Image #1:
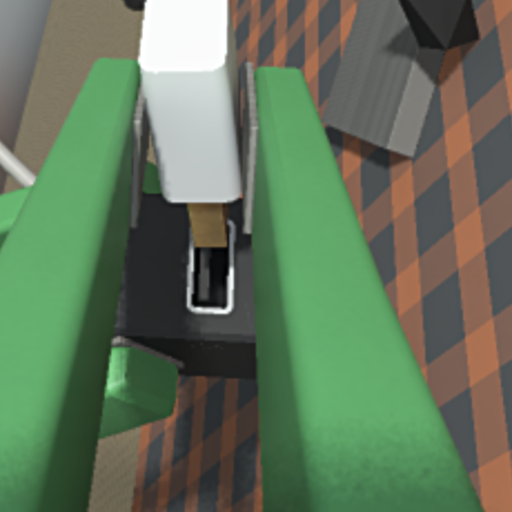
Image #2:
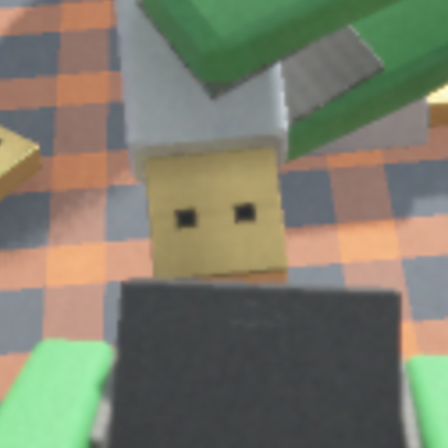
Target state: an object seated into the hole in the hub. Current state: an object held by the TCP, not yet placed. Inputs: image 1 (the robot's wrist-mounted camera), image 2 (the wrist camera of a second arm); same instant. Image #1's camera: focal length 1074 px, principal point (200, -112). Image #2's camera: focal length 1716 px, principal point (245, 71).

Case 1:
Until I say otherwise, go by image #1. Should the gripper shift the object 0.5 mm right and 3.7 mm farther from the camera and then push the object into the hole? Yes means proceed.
No. That move goes the wrong way. Tilt the object's tail end 8° right and 8° closer to the camera, pivoting on its leading end. Shift the object 0.5 mm right and 3.7 mm closer to the camera. Then slide it straight in.
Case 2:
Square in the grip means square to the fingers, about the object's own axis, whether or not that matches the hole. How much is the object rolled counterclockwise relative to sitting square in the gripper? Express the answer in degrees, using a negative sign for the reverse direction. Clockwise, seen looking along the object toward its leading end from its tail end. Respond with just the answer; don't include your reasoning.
-1
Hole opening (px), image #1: (211, 264)
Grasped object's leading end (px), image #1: (212, 209)
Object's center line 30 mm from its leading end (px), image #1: (190, 66)
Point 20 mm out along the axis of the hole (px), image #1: (216, 201)
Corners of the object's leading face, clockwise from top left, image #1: (198, 173), (229, 173), (227, 248), (194, 248)
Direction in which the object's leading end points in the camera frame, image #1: [0.09, 0.77, 0.63]
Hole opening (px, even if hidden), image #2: (259, 389)
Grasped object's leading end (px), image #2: (221, 284)
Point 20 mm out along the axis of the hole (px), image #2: (267, 185)
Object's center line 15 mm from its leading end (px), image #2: (206, 130)
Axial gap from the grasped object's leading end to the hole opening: 9.7 mm
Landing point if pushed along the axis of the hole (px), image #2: (216, 386)
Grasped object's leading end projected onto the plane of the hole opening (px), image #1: (209, 239)
